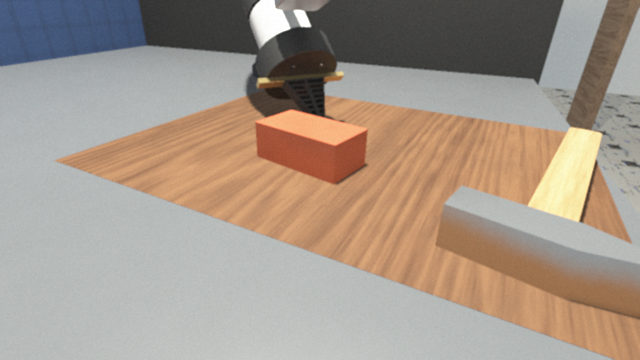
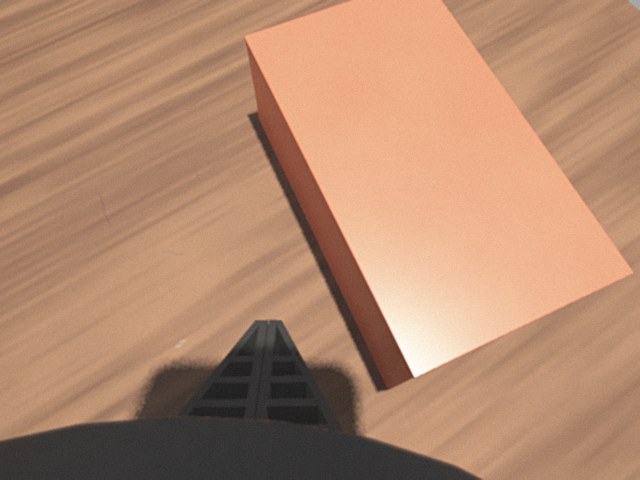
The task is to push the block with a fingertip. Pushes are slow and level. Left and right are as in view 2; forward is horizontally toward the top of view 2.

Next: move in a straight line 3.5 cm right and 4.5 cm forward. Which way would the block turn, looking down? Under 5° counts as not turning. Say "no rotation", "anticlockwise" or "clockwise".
no rotation
